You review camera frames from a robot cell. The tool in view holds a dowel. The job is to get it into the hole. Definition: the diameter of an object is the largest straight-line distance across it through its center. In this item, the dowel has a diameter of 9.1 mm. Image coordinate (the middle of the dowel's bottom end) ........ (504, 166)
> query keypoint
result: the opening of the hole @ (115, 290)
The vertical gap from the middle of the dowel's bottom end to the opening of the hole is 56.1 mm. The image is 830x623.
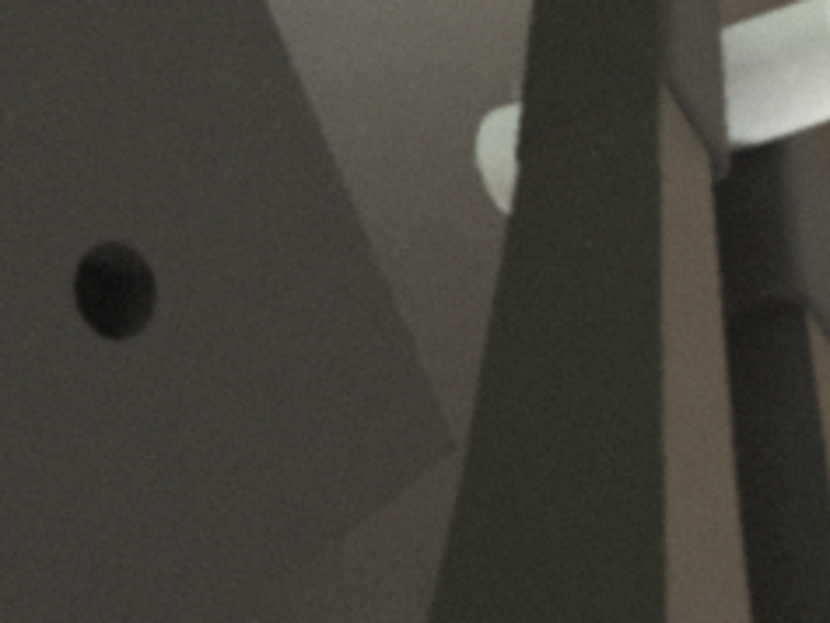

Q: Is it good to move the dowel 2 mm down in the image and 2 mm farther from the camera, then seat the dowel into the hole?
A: No. That move goes the wrong way. Swing the dowel's back end 11° closer to the camera, pivoting on its leading end. Move the dowel 2 mm up in the image and 2 mm farther from the camera. Then guide it straight in.
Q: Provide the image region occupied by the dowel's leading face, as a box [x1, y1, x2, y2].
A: [476, 120, 531, 213]
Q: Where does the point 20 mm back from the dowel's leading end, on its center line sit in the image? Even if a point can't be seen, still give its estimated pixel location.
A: (708, 96)
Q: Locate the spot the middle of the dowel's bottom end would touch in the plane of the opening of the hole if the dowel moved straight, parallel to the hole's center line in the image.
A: (107, 320)
